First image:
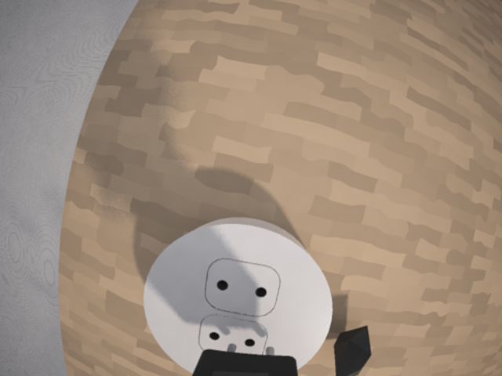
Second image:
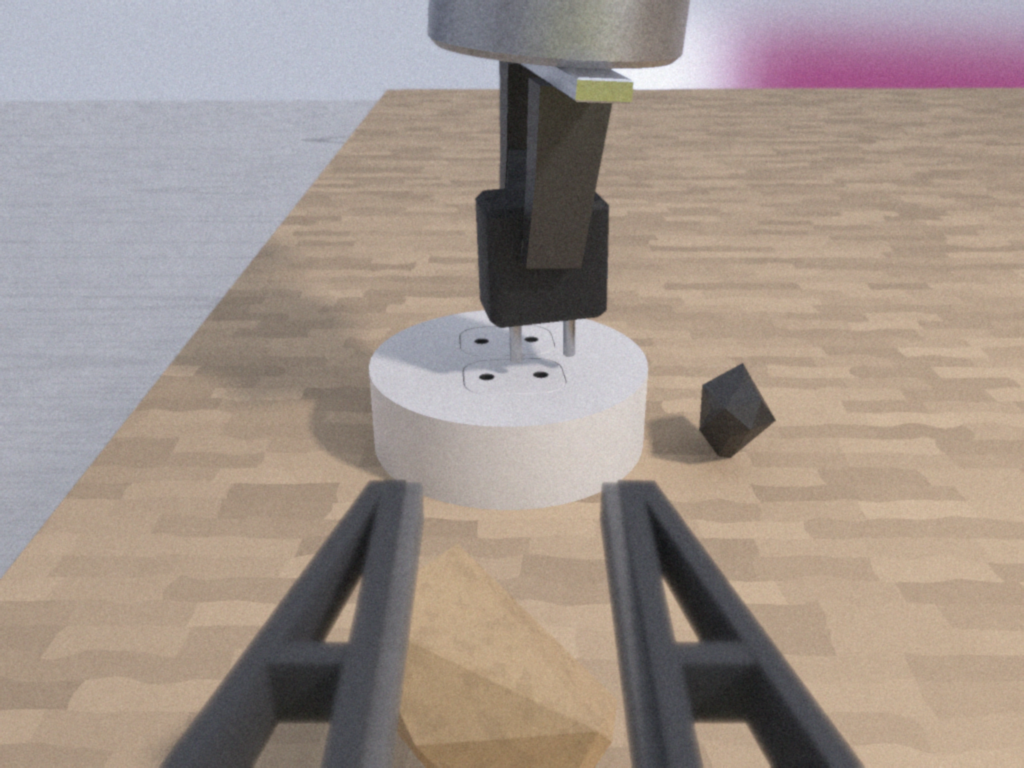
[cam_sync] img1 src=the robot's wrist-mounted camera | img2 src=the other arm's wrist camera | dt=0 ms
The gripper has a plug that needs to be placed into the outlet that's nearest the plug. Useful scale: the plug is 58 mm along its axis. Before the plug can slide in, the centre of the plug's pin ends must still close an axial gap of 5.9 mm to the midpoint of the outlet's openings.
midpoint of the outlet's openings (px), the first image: [232, 339]
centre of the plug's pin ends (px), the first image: [251, 347]
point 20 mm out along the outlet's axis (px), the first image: [226, 362]
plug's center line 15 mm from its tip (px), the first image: [248, 366]
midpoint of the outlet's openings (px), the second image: [513, 375]
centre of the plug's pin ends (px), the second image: [542, 358]
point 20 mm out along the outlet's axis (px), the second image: [513, 322]
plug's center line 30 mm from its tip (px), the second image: [541, 277]
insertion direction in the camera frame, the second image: [0.00, 0.90, 0.44]
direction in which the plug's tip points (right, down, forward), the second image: [0.03, 0.88, 0.47]
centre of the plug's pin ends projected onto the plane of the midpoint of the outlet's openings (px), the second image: [542, 373]
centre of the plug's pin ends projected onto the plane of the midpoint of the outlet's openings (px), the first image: [251, 341]
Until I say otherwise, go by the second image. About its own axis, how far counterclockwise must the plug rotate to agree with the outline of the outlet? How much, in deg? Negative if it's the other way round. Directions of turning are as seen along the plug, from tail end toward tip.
-7
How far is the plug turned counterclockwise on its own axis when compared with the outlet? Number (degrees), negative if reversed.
7
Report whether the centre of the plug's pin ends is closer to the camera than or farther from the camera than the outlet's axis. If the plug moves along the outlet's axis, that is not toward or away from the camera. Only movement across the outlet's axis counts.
farther
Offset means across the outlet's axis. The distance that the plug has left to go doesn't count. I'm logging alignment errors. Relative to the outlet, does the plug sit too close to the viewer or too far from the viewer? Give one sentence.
It sits too far from the viewer.
